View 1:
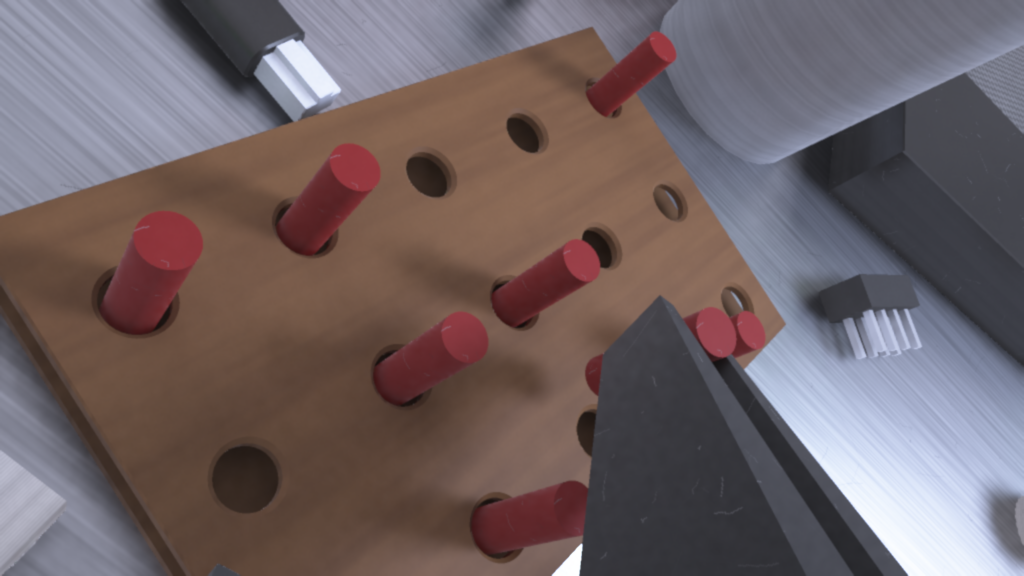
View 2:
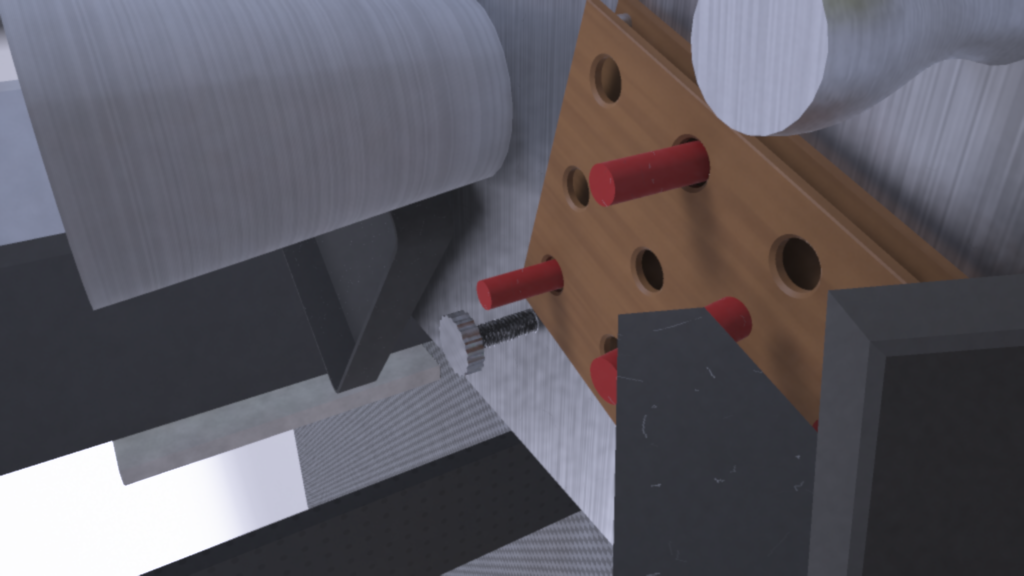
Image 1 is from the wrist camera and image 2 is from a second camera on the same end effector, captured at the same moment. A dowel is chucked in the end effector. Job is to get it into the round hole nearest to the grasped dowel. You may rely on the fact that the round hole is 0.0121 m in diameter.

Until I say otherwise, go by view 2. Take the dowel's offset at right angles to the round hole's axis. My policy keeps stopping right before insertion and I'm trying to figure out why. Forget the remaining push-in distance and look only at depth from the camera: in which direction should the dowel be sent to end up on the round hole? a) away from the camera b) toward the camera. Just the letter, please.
b
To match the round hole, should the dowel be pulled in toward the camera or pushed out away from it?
Pulled in
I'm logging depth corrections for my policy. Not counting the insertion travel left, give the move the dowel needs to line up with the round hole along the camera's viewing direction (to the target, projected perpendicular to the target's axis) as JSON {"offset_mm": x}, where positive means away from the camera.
{"offset_mm": -10.2}
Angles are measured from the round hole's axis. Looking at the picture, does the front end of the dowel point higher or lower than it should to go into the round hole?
higher
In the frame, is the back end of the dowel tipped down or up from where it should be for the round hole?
down
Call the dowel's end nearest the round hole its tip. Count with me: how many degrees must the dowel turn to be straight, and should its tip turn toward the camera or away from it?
3 degrees, toward the camera.
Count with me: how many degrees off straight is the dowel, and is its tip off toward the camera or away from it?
3 degrees, away from the camera.
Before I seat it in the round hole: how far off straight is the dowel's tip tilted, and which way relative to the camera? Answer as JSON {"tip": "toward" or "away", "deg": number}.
{"tip": "away", "deg": 3}
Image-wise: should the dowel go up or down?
Up
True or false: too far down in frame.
True
